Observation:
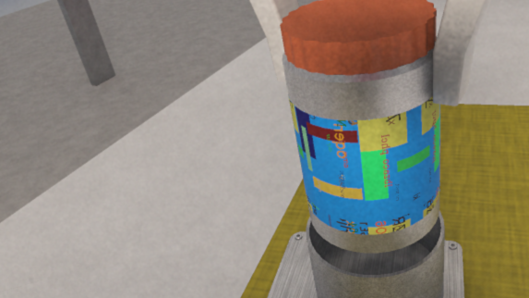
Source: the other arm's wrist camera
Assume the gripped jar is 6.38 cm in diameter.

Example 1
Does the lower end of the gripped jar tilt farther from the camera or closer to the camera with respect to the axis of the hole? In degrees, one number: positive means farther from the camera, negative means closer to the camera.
+1

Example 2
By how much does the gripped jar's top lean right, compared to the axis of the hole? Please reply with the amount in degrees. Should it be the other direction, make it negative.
0
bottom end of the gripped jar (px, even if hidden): (374, 208)
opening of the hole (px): (374, 224)
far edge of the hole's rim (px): (370, 184)
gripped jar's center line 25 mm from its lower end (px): (370, 167)
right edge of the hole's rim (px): (439, 219)
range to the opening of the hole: 24.3 cm
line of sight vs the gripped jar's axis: 49°
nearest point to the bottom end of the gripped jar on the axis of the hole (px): (372, 209)
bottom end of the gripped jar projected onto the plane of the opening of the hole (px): (375, 222)
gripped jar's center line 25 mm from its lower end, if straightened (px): (370, 167)
